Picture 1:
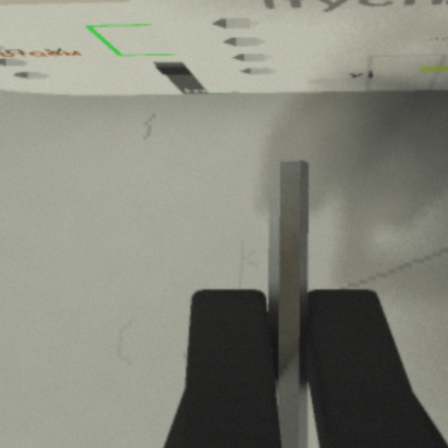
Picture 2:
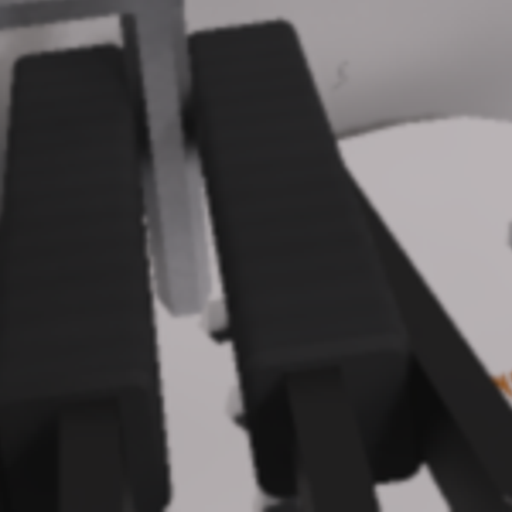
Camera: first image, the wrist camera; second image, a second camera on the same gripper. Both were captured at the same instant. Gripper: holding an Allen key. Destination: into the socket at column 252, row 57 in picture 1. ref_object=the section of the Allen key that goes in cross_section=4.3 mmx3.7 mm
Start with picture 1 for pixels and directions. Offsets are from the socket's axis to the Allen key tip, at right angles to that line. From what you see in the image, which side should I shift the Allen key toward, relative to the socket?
The left
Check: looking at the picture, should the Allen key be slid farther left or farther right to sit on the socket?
Farther left
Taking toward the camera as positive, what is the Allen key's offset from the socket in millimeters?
-3 mm
